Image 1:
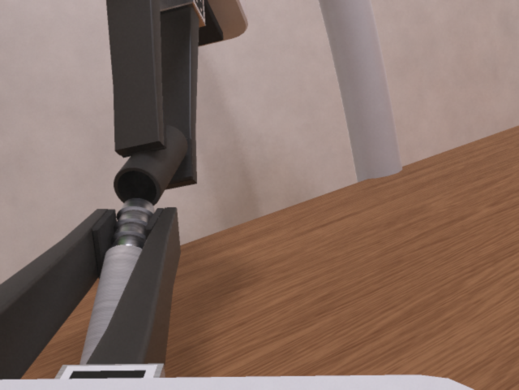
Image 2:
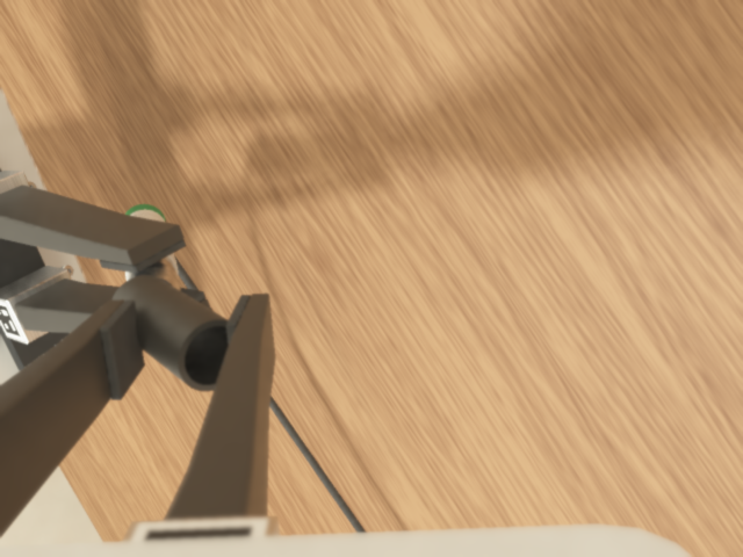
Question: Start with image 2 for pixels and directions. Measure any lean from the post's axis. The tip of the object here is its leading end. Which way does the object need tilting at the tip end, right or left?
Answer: Right
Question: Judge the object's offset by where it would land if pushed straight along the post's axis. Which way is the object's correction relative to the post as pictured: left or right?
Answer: Right
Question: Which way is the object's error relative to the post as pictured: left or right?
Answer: Left
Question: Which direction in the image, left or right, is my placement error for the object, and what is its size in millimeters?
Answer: Left, 3.6 mm
